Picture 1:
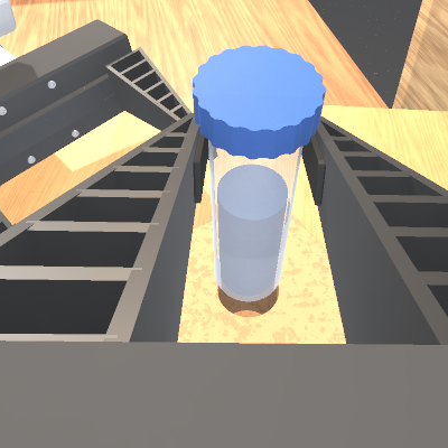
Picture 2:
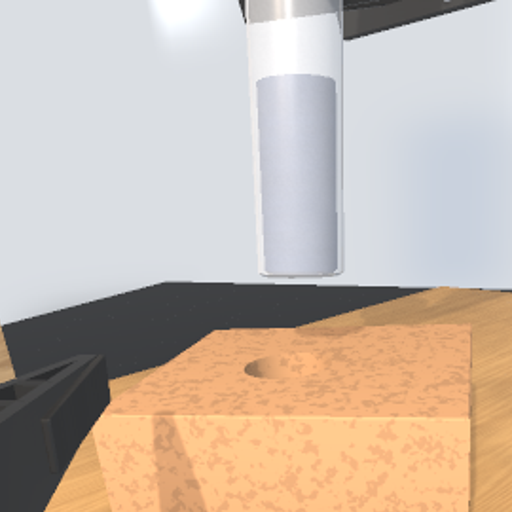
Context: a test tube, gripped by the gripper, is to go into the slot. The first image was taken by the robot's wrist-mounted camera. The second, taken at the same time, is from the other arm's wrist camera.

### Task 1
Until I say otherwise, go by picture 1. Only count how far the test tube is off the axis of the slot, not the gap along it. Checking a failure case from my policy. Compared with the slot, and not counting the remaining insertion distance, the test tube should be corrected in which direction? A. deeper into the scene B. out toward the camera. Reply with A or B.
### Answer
A

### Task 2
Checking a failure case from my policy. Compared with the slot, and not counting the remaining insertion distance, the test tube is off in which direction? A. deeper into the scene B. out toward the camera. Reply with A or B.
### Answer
B

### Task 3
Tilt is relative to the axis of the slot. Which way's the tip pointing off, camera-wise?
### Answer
Away from the camera.
